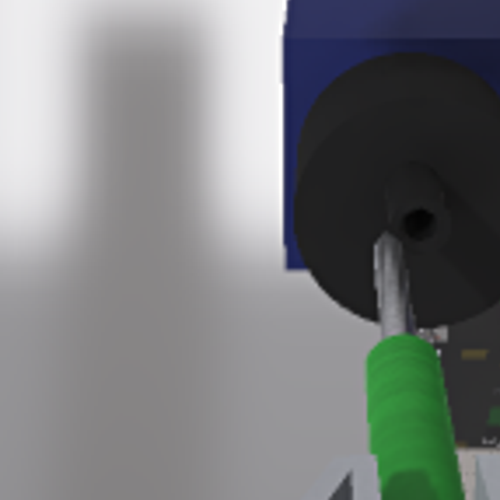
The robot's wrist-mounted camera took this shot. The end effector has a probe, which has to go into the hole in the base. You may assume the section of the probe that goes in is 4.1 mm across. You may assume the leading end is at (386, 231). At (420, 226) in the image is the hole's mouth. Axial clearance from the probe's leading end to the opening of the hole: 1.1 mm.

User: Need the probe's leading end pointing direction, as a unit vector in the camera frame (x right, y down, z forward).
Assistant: [0.01, -0.29, 0.96]
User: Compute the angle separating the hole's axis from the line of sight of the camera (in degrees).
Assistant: 25
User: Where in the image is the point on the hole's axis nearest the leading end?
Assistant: (421, 230)
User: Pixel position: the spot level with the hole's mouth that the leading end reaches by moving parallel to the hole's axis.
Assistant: (385, 228)
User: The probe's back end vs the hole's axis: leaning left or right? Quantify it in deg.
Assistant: 0 degrees
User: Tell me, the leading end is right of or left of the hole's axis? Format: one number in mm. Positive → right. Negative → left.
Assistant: -4.9
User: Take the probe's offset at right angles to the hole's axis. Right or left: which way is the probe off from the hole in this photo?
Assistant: It's off to the left.
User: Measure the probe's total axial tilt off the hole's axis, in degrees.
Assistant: 0
